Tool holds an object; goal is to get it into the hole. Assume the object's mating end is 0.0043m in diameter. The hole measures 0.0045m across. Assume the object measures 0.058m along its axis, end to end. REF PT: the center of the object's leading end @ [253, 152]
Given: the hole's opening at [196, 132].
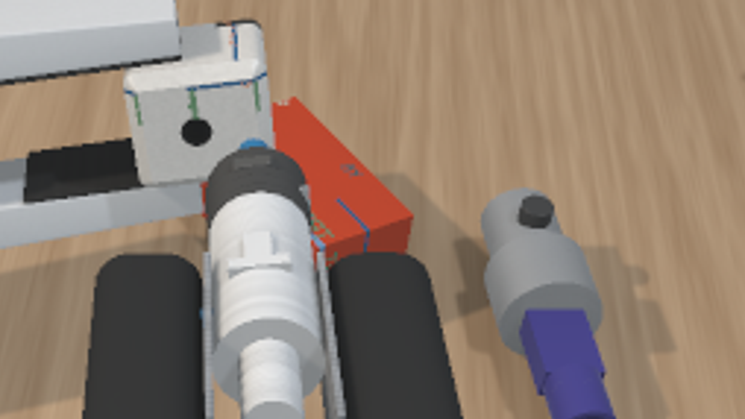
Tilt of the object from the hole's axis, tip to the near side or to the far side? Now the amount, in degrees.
0 degrees
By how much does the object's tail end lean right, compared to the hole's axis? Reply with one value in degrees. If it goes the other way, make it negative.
0
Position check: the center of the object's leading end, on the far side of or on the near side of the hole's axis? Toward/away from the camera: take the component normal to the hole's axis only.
near side
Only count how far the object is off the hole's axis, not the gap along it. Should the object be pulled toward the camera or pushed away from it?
pushed
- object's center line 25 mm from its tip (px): [260, 252]
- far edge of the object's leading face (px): [254, 166]
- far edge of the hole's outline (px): [197, 146]
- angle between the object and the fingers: 0 degrees
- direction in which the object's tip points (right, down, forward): [-0.01, -0.60, 0.80]
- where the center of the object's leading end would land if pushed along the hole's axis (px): [249, 96]
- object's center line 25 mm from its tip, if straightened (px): [260, 252]
